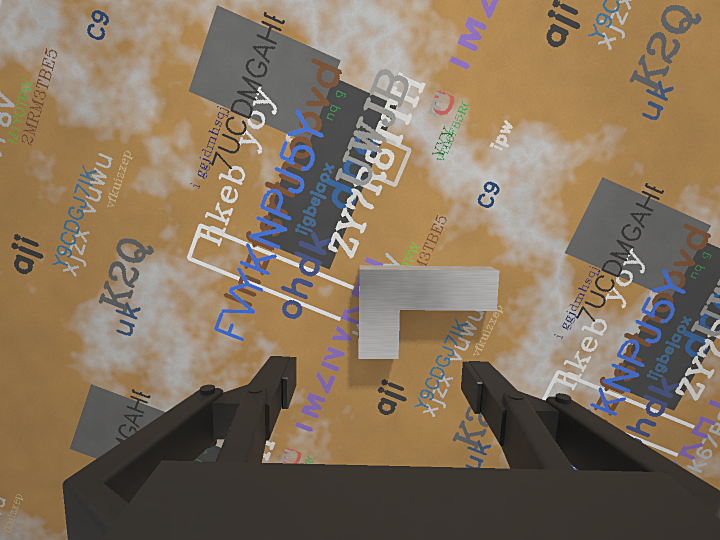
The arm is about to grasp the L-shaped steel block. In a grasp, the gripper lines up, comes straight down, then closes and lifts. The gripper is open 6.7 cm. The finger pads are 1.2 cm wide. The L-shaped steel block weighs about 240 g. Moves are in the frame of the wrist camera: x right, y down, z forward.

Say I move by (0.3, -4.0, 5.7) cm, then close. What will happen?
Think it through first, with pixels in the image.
Open fingertips: (319, 272) and (441, 275)
Their height above the table: 0.4 cm
Way in: a finger hits the L-shaped steel block at (447, 270).
Answer: A finger hits the L-shaped steel block on the way in.
